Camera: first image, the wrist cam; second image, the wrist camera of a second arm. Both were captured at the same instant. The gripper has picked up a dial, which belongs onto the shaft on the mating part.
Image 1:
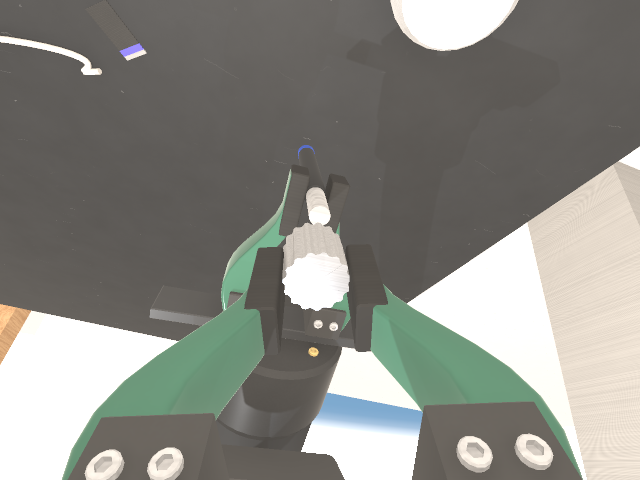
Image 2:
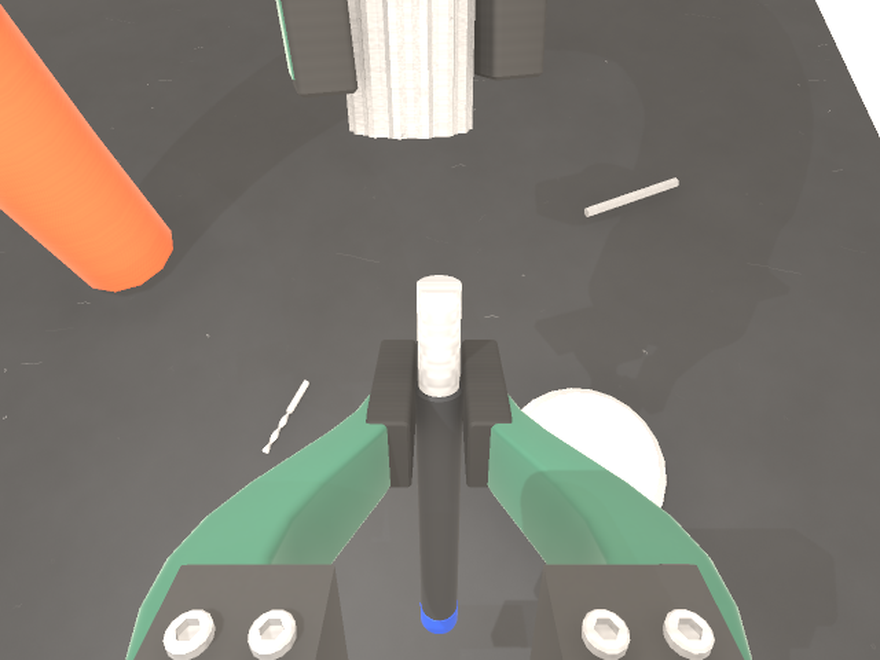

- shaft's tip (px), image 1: (319, 216)
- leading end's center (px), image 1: (312, 249)
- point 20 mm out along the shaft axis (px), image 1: (324, 238)
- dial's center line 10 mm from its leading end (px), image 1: (314, 264)
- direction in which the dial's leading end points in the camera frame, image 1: [-0.08, -0.45, 0.89]
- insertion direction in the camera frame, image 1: [-0.08, -0.44, 0.89]
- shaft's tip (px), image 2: (439, 284)
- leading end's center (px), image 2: (411, 128)
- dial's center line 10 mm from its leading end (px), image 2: (408, 57)
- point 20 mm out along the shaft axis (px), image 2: (439, 175)
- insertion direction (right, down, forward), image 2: [0.00, 0.87, 0.50]
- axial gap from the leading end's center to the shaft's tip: 27.6 mm
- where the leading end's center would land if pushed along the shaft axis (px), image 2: (415, 286)
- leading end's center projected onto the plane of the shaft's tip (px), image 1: (308, 216)
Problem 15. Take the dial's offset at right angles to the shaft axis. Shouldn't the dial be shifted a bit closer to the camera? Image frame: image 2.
No
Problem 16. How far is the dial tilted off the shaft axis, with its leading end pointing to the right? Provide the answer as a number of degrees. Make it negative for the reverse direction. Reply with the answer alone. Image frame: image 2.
0.4
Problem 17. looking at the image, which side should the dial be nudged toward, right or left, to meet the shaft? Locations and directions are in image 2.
right
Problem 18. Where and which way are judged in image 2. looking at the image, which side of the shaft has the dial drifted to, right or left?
left
